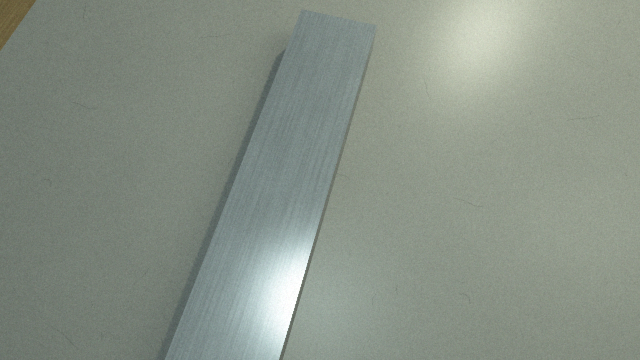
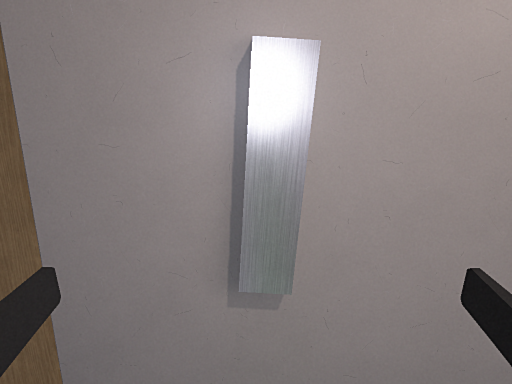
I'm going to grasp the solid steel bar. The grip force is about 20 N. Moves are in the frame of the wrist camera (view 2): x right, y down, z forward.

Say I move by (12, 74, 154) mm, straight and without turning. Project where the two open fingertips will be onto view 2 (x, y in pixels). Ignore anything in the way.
(201, 335) and (348, 335)

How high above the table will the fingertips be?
62 mm

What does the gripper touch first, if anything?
Nothing
